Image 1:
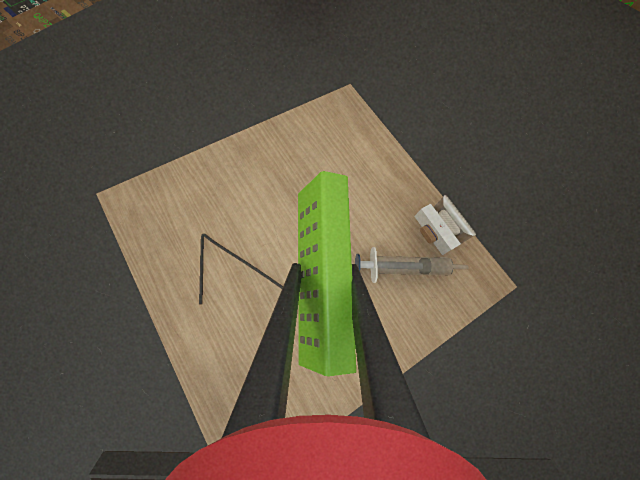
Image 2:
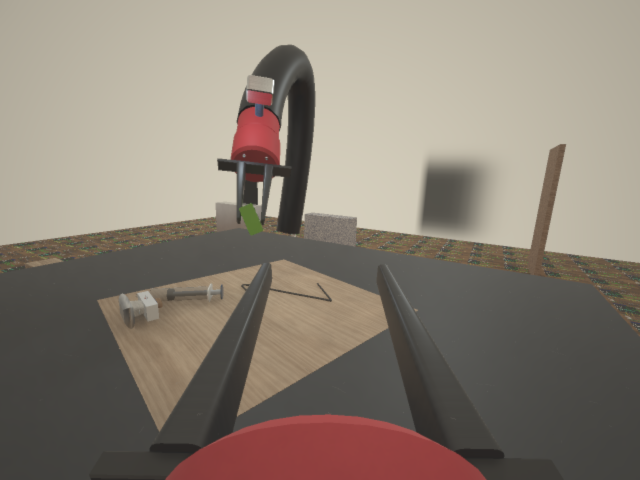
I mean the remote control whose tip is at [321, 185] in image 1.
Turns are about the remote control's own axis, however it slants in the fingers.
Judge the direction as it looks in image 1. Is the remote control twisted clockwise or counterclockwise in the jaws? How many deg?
26° clockwise

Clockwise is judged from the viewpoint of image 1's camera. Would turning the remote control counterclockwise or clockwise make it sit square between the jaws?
counterclockwise

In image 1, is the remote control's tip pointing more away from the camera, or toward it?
away

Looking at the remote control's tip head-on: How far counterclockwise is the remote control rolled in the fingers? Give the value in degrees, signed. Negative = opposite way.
26
